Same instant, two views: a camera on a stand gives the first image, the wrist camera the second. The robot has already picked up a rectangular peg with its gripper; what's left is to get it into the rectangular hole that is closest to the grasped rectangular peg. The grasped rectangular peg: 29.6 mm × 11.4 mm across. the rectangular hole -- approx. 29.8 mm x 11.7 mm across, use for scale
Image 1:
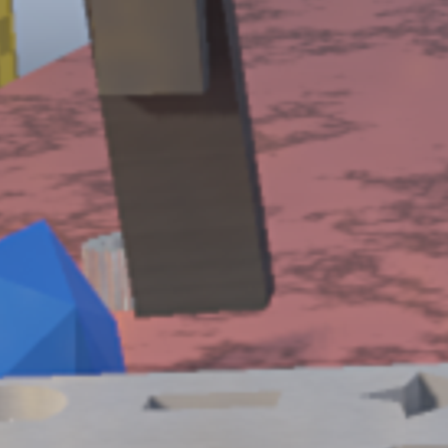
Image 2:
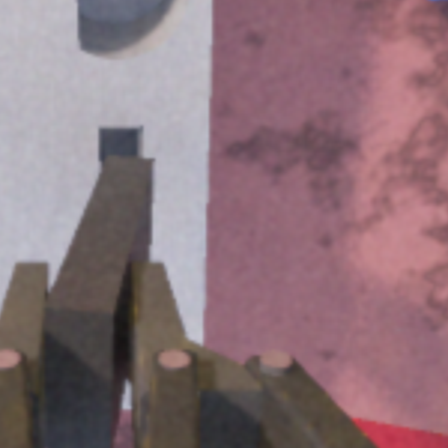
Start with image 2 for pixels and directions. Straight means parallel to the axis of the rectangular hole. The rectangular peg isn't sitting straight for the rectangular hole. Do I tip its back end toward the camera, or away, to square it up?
Away
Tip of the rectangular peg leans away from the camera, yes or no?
Yes
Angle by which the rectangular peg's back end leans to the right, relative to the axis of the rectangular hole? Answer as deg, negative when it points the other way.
-9
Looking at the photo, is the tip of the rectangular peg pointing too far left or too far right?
It's pointing too far right.
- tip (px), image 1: (205, 303)
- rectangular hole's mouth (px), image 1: (212, 400)
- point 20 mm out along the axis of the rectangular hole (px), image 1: (206, 313)
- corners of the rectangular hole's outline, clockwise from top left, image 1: (150, 395), (282, 390), (276, 406), (141, 410)
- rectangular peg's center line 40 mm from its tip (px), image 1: (179, 134)
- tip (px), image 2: (129, 213)
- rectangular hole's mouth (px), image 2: (121, 179)
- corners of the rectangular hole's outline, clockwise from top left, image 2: (98, 127), (143, 126), (143, 228), (101, 230)
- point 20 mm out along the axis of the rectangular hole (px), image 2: (124, 211)
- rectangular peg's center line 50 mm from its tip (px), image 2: (100, 311)
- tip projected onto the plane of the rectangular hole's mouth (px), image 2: (126, 178)
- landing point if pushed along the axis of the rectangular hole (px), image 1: (212, 399)
